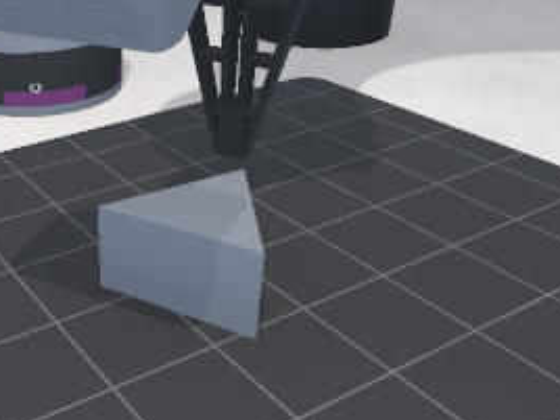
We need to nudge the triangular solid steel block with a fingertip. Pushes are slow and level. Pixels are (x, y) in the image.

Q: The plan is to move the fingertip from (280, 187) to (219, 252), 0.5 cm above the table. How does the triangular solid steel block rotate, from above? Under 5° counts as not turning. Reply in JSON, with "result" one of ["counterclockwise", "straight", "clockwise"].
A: {"result": "straight"}
